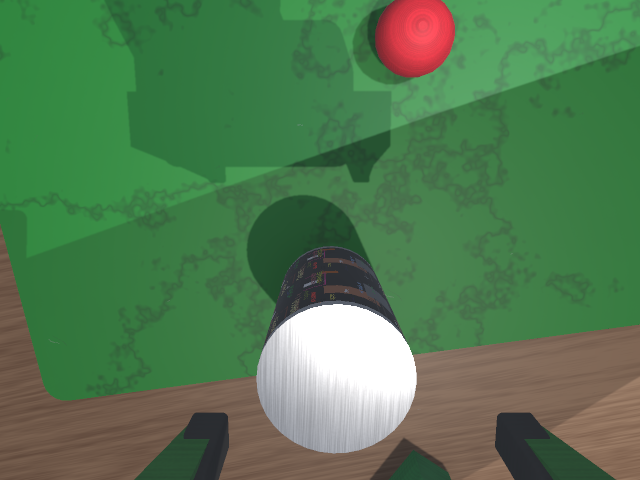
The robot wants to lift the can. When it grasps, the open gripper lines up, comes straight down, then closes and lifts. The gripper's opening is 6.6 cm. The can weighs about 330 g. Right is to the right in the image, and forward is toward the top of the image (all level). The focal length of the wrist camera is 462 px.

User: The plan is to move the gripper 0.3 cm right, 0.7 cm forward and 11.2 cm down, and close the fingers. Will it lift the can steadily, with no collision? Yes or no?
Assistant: No
